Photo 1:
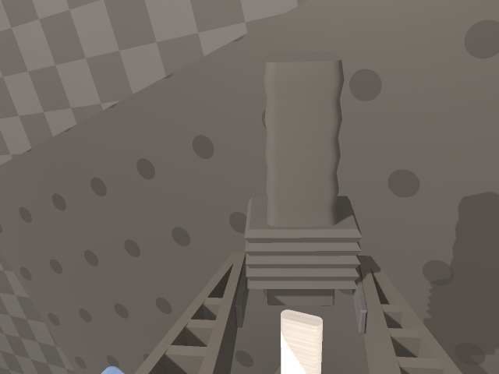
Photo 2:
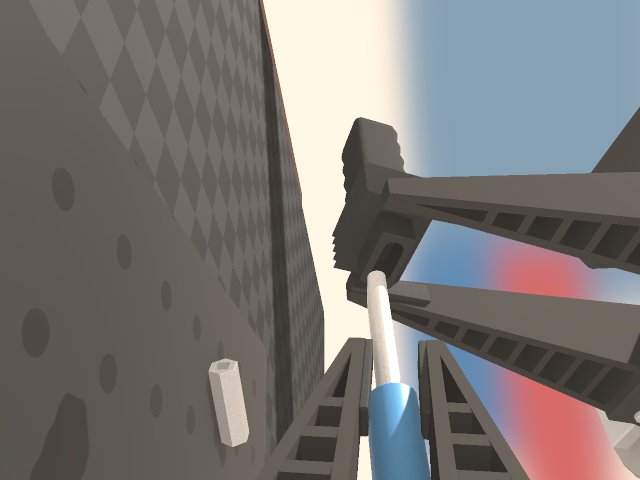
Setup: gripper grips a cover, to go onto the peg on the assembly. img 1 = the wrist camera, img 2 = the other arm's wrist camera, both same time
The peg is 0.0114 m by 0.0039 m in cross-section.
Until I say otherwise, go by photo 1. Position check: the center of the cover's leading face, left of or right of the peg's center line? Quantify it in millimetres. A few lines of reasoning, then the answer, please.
Leading end at (299, 295), peg at (301, 317)
Gap along the axis ≈ 9.8 mm
Pushed straight on, it lands at (299, 326)
Its miss has a component of 1.8 px left
Scale that way ≈ 3.88 px/mm
Offset = 1.8 / 3.88 = 0.5 mm
Final answer: left, 0.5 mm
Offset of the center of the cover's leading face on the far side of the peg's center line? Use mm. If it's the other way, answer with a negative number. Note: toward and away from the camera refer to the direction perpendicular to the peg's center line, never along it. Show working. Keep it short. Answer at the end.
Photo 1: leading end at (299, 295), peg at (301, 317)
Photo 2: leading end at (387, 262), peg at (376, 289)
Let g be the gap along the axis, d the offset away from photo 1's camera, and s the offset to the right in photo 1
s ≈ -0.5 mm
In photo 1 it looks 5.3 mm out along the axis: 0.77 g + 0.64 d = 5.3
In photo 2 it looks 3.4 mm across the axis (right is positive): -0.92 d - 0.39 s = 3.4
Solving: g = 9.8 mm, d = -3.5 mm
Final answer: -3.5
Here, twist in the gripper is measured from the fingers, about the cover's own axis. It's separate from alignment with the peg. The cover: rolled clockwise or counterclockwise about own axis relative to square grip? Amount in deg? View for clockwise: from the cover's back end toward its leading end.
counterclockwise, 3°
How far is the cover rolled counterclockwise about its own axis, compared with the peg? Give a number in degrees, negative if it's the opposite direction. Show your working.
Across its leading end, its midline runs from (267, 295) to (332, 295)
Matched to the peg, that would run from (269, 288) to (331, 302)
So it's rolled about 20° counterclockwise
Final answer: 20
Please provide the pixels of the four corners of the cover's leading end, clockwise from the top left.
(268, 285), (330, 285), (334, 306), (267, 306)
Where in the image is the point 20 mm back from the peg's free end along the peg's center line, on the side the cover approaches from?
(302, 252)
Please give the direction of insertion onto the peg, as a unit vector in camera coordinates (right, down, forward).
[0.03, 0.91, 0.40]
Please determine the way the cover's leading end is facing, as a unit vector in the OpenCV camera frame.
[0.03, 0.91, 0.40]
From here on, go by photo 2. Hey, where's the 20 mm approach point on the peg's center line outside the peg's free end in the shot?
(368, 234)
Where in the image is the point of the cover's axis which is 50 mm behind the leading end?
(370, 153)
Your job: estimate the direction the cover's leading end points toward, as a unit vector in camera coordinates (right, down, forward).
[0.02, 0.63, -0.78]
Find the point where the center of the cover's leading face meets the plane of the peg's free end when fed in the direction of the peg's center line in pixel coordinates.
(391, 290)
